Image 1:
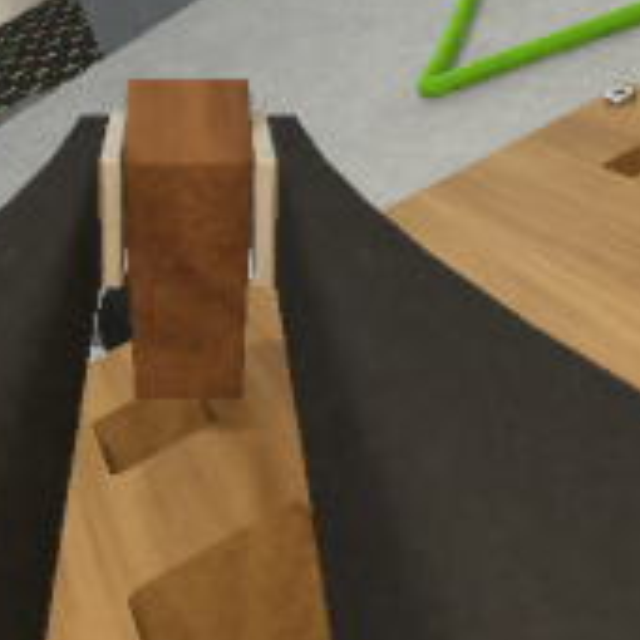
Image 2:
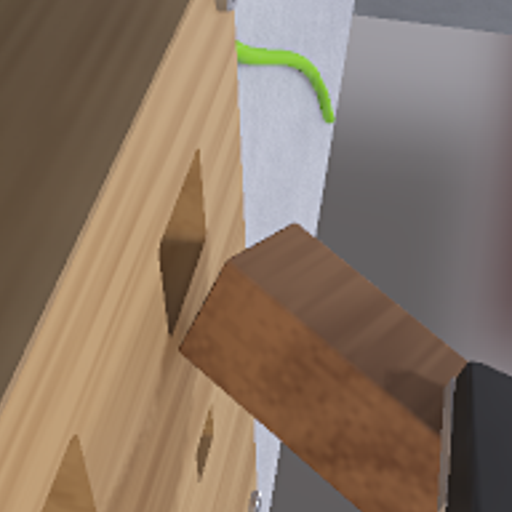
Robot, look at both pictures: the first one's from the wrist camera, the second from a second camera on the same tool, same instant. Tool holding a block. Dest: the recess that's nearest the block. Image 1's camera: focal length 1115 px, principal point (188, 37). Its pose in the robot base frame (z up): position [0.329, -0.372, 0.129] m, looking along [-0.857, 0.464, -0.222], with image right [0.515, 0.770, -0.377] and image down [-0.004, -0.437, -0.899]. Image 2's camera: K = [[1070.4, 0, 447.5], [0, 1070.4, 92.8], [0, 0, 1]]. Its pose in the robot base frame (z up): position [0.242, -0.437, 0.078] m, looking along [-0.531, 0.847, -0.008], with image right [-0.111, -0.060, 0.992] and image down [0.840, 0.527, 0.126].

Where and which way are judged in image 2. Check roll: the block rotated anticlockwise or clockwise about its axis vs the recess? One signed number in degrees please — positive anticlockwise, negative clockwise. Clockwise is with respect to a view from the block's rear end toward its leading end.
-21
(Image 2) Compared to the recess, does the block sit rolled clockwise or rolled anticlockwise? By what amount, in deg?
21° clockwise
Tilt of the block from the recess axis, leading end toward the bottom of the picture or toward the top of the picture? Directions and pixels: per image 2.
Up
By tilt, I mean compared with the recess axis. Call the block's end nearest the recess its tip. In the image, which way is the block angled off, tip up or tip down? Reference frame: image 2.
Tip up
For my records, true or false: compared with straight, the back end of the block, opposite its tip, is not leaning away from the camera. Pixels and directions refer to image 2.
True
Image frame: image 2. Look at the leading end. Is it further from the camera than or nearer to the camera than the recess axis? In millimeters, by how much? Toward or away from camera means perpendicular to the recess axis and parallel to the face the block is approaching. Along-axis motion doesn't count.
7 mm further
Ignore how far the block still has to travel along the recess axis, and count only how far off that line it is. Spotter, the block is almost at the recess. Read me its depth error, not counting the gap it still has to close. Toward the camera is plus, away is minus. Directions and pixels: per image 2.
-7 mm
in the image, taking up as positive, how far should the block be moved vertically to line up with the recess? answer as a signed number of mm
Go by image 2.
+4 mm
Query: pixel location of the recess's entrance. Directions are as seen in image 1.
(151, 421)
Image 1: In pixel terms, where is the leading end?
(188, 356)
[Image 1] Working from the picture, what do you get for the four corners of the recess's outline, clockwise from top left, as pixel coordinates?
(90, 422), (187, 371), (218, 420), (111, 478)
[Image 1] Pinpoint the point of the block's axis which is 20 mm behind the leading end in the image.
(188, 257)
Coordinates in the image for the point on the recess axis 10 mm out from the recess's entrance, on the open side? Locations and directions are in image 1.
(123, 359)
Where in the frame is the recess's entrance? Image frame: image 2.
(184, 242)
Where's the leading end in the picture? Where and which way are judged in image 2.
(237, 284)
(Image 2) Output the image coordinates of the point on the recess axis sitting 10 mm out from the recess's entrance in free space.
(275, 254)
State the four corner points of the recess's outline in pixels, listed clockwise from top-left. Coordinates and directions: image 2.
(198, 143), (206, 237), (169, 343), (157, 248)
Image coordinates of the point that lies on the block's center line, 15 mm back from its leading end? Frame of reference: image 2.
(336, 367)
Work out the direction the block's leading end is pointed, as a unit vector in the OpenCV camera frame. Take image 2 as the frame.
[-0.78, -0.58, 0.23]
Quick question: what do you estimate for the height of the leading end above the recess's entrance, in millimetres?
5
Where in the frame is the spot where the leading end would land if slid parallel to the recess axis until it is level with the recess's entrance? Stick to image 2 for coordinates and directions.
(193, 278)
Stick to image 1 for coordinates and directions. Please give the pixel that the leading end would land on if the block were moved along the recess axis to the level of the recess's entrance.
(202, 387)
